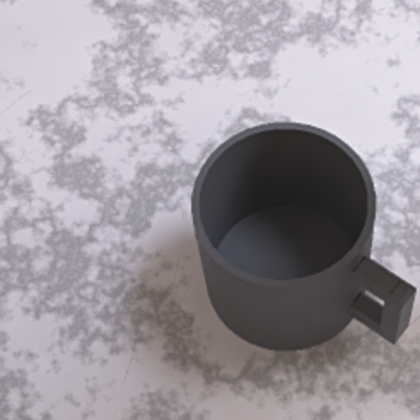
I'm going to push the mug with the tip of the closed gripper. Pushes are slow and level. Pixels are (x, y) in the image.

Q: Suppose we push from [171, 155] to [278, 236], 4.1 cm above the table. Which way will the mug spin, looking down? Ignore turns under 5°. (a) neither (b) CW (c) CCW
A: a
